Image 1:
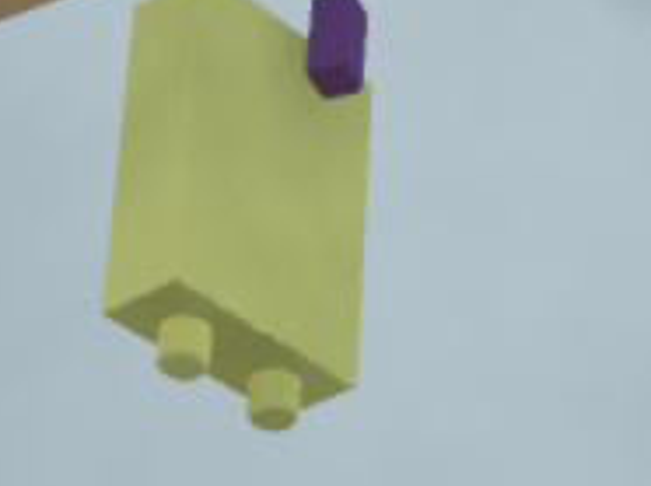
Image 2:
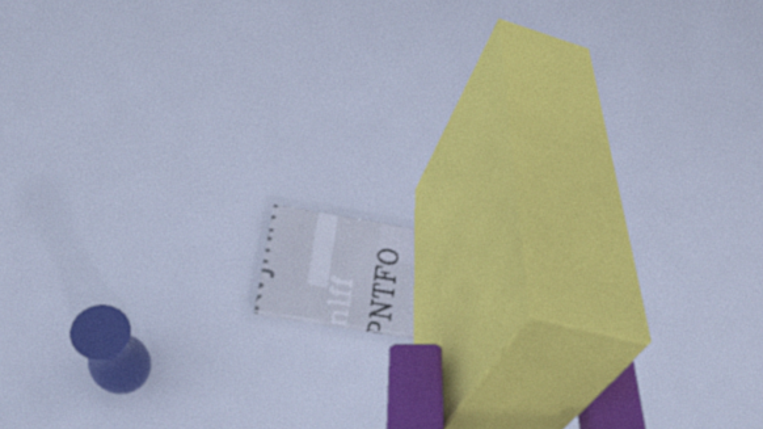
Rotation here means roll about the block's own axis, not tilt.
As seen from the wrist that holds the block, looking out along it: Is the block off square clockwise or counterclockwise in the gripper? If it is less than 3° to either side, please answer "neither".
clockwise

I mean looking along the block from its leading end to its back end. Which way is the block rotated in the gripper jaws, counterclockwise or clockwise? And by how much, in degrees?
20° counterclockwise

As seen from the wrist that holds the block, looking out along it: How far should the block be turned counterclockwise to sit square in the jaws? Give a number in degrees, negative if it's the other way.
20
